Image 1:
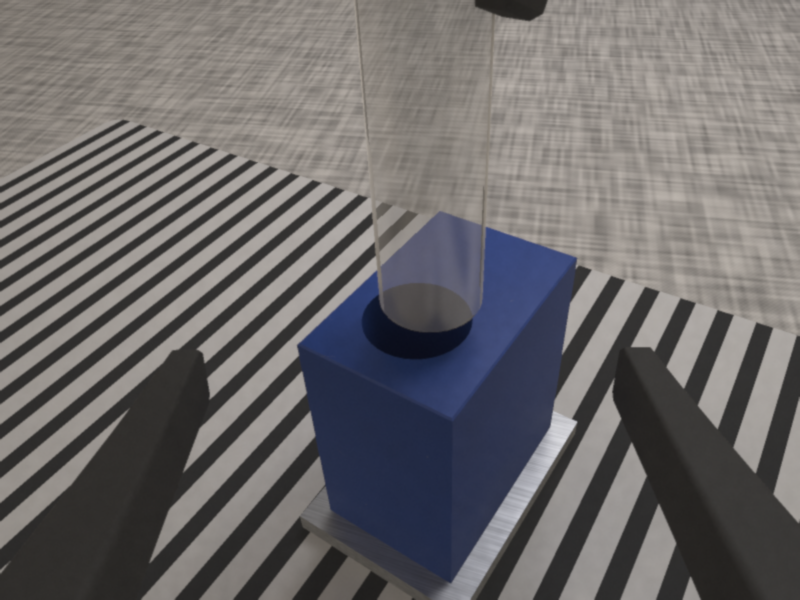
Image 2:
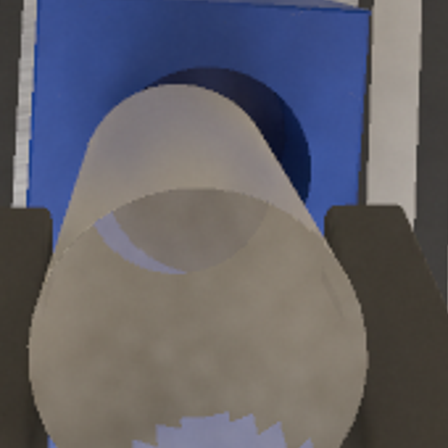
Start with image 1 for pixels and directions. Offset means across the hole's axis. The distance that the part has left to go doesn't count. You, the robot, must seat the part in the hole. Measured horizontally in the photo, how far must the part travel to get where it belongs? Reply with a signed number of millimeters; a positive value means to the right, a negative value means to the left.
-3 mm

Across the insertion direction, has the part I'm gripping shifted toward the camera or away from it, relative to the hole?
It has shifted toward the camera.

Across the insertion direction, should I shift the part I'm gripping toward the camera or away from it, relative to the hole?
I should shift it away from the camera.

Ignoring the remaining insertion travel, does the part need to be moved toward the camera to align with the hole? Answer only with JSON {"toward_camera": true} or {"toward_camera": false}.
{"toward_camera": false}
